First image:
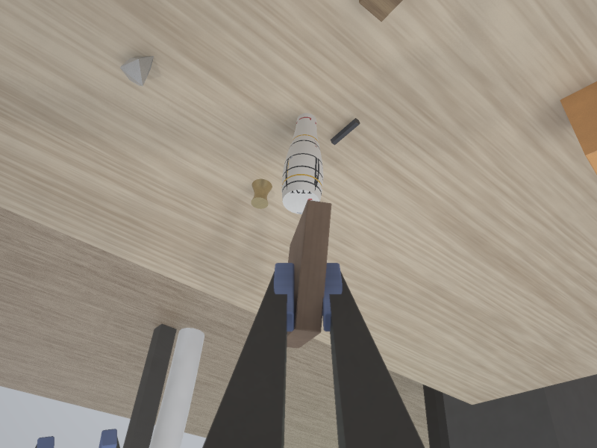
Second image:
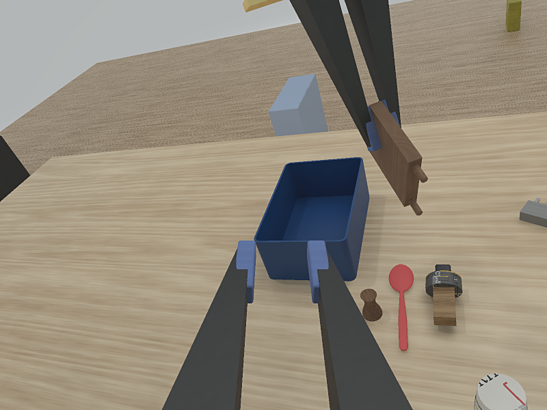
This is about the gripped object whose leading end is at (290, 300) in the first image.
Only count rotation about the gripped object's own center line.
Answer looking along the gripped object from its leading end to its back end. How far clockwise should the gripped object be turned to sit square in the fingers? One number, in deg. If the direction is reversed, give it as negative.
6
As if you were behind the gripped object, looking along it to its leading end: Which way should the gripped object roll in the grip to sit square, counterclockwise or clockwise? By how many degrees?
counterclockwise, 6 deg
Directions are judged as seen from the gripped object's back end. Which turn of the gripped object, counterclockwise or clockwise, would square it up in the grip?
counterclockwise
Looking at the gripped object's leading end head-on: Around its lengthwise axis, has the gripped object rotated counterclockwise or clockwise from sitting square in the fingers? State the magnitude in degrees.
counterclockwise, 6 deg
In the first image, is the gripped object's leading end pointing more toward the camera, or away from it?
away
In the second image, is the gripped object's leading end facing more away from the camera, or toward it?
toward
